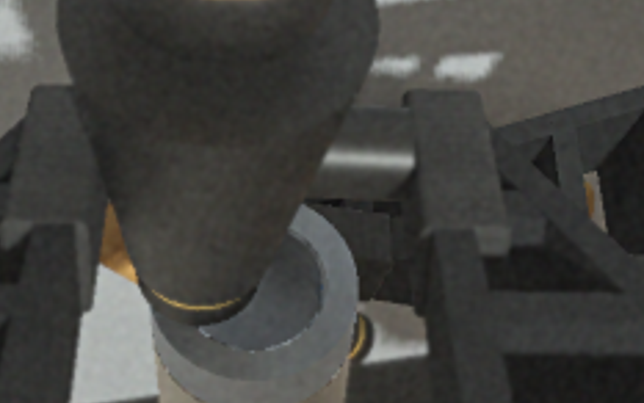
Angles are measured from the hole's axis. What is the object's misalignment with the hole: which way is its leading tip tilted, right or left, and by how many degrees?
Left, 4 degrees

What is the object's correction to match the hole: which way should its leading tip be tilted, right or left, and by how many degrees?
Right, 4 degrees

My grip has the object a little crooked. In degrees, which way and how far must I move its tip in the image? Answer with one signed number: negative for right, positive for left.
-4°

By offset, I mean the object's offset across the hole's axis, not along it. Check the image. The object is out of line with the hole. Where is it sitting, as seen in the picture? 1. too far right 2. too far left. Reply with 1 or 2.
2

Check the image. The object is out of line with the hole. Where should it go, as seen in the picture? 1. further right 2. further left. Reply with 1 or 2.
1
